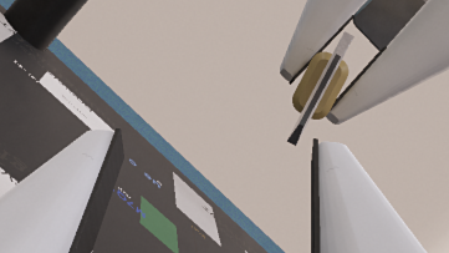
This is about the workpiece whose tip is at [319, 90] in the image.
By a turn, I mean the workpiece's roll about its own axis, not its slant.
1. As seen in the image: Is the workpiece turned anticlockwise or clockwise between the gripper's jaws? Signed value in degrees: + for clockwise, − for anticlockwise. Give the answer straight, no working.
-15
